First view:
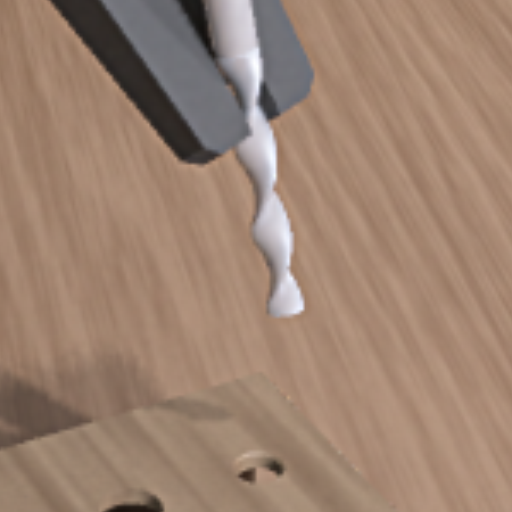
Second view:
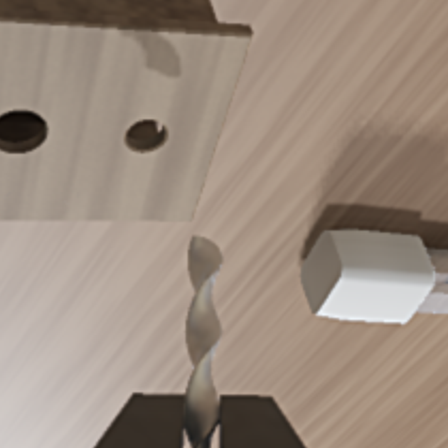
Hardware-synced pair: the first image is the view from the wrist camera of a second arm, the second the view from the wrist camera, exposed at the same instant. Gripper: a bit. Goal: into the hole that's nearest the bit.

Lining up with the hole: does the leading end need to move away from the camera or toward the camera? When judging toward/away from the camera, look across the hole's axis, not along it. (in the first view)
toward

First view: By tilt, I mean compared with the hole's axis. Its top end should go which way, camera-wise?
Away from the camera.

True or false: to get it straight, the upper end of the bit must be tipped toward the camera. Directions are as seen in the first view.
False

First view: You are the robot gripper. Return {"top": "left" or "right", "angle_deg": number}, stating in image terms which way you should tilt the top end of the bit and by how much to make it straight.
{"top": "right", "angle_deg": 9.8}

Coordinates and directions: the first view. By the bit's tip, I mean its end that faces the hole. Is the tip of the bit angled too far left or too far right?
Too far right
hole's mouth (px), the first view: [258, 467]
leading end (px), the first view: [285, 310]
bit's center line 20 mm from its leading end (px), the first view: [260, 179]
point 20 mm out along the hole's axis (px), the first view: [262, 338]
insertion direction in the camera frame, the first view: [-0.07, 0.76, 0.65]
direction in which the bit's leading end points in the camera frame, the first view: [0.10, 0.64, 0.76]
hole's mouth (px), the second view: [146, 136]
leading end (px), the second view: [205, 244]
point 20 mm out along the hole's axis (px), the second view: [174, 237]
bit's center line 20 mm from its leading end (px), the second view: [203, 364]
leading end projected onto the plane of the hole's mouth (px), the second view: [172, 131]
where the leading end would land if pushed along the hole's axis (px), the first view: [279, 454]
